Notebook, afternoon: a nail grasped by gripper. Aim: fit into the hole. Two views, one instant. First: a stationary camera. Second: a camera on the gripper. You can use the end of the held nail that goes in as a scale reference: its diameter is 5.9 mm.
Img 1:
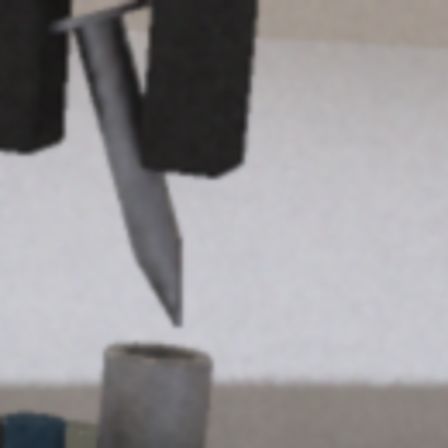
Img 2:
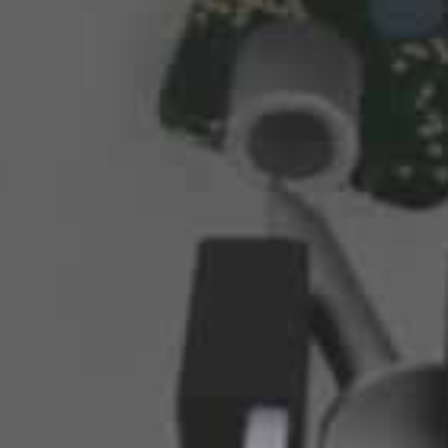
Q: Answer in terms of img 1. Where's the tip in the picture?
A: (178, 327)
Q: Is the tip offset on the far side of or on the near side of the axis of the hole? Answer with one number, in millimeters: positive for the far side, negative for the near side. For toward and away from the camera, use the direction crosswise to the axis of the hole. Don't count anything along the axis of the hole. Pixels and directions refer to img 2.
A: 2
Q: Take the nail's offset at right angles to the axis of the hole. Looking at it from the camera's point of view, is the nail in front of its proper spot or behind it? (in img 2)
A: behind
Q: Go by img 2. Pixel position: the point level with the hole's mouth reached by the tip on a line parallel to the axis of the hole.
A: (273, 162)
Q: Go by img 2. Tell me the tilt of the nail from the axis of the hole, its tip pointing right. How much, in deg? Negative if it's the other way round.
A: -20
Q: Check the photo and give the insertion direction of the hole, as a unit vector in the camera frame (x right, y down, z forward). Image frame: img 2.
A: [-0.01, -0.68, 0.73]
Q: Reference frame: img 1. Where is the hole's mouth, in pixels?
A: (159, 352)
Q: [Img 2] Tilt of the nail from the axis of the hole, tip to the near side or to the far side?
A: far side
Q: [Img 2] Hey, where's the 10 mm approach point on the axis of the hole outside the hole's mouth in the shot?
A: (284, 215)
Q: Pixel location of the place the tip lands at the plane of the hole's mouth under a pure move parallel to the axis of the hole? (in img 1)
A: (176, 352)
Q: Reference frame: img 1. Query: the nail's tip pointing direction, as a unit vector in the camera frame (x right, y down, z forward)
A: [0.25, 0.92, 0.31]
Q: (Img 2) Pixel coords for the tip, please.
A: (271, 180)
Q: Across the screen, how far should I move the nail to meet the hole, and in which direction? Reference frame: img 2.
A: 2 mm to the right
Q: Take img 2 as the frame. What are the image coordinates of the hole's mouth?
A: (290, 149)
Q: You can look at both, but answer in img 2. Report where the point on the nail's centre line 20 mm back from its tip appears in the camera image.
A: (337, 310)
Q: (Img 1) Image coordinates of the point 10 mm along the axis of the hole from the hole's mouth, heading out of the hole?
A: (166, 264)
